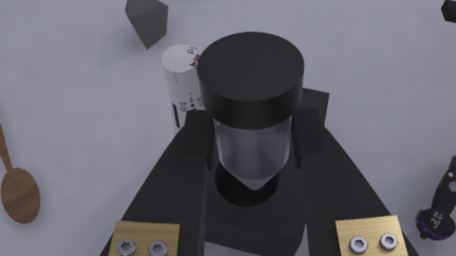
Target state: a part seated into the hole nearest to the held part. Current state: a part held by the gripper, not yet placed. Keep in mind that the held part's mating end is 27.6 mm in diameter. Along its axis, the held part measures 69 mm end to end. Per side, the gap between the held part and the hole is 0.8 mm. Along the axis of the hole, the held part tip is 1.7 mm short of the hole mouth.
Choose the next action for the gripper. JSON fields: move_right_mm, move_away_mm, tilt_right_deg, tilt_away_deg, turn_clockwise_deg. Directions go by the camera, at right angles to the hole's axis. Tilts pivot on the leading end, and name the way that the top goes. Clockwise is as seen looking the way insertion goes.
{"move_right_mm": -3.6, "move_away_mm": 4.0, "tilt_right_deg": 2, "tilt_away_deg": -9, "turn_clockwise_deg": 0}
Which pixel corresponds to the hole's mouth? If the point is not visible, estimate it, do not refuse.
(246, 176)
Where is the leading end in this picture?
(254, 183)
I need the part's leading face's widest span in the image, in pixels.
16 px
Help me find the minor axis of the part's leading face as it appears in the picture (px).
13 px
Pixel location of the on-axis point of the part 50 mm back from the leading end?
(252, 105)
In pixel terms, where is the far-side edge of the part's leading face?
(255, 177)
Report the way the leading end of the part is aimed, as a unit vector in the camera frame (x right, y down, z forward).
[0.04, 0.74, 0.67]
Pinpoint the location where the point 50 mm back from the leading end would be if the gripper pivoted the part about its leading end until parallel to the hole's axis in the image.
(257, 123)
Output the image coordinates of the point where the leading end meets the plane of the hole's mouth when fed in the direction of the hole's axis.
(254, 185)
